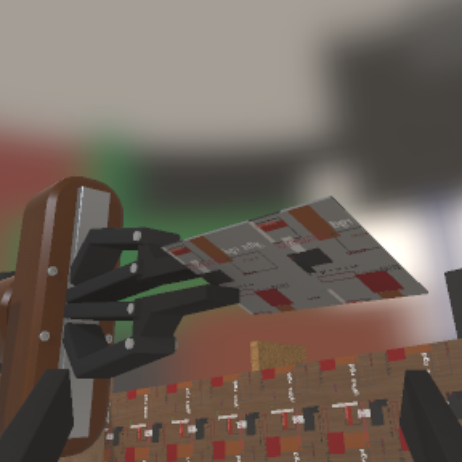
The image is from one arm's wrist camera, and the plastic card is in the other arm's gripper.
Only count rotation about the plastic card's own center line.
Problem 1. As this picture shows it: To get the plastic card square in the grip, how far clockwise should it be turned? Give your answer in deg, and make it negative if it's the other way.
-25
